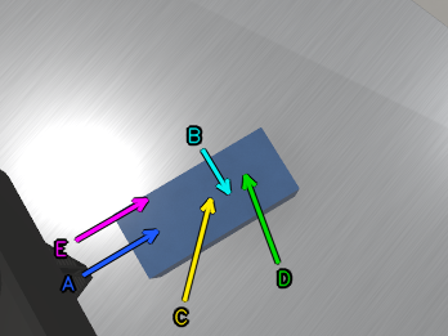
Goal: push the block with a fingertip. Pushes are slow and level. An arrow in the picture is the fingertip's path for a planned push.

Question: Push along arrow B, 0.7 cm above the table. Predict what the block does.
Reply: It slides, and turns clockwise by about 25° (seen from above).
